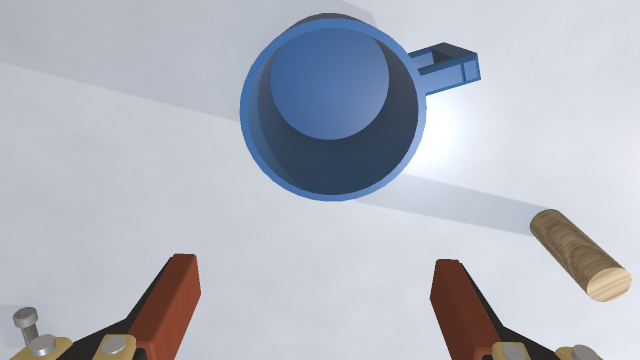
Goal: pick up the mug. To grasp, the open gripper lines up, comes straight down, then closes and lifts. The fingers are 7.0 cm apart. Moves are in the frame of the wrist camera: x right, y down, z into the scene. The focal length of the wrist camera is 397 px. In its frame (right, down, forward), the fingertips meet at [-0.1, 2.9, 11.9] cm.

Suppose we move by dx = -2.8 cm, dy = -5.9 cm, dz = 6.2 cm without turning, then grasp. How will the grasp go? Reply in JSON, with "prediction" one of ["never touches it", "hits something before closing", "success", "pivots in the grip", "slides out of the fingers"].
{"prediction": "success"}
